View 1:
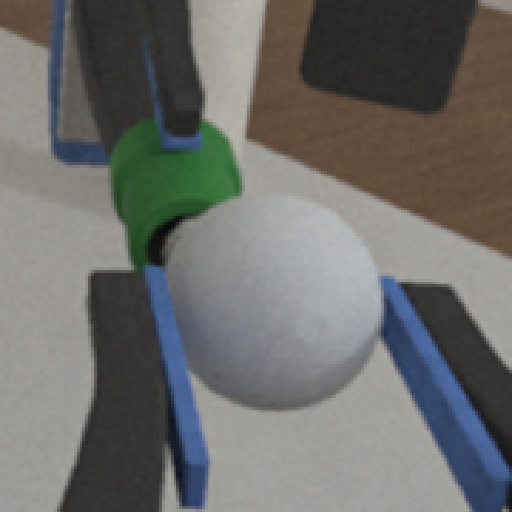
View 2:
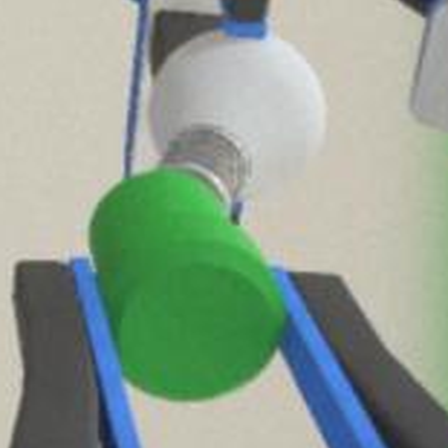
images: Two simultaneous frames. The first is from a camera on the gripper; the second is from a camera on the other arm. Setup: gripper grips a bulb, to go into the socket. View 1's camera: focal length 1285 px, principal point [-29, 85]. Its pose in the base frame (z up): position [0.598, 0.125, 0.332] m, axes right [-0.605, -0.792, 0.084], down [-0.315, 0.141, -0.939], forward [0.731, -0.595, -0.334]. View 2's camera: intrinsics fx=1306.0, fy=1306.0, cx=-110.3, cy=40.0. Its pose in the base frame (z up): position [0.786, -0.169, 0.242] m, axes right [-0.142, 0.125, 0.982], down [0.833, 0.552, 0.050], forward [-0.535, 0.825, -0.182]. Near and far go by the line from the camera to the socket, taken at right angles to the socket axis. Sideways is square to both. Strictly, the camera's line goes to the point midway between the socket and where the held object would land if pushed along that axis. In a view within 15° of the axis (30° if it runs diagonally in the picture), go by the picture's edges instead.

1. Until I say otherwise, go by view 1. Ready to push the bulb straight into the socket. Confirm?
No. Swing the bulb's tail end 15° left and 23° to the far side, pivoting on its leading end. Move the bulb 1.7 mm left and 5.1 mm to the far side. Then guide it straight in.
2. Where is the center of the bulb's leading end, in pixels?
[201, 257]
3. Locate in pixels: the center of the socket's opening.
[187, 248]
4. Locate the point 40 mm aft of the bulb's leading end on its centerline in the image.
[311, 326]
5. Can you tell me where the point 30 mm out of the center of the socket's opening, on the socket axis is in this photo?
[214, 387]
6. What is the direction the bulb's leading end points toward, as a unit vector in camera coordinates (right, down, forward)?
[-0.13, -0.06, 0.99]
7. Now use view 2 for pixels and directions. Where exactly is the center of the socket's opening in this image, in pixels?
[157, 233]
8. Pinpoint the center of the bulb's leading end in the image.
[185, 202]
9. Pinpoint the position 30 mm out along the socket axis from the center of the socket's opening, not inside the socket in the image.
[121, 143]
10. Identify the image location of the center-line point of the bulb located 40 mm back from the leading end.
[254, 78]
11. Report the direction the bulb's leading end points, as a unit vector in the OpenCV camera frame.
[-0.46, 0.40, -0.80]
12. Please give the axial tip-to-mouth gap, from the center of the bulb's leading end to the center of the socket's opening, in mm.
9.2 mm
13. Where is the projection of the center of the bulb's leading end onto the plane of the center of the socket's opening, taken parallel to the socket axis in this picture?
[199, 233]
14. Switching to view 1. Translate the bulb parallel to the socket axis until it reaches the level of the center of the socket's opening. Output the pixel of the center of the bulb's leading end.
[193, 219]
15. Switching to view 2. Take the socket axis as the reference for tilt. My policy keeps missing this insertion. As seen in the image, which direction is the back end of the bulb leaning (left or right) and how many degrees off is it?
Right, 27 degrees
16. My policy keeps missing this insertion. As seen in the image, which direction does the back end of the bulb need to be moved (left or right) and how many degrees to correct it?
Left, 27 degrees
